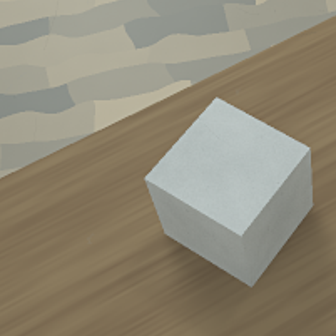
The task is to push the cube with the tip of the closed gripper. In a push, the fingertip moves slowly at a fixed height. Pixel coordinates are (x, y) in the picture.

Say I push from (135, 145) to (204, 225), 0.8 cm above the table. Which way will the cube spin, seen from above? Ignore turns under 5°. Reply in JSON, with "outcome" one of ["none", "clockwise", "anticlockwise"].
{"outcome": "anticlockwise"}
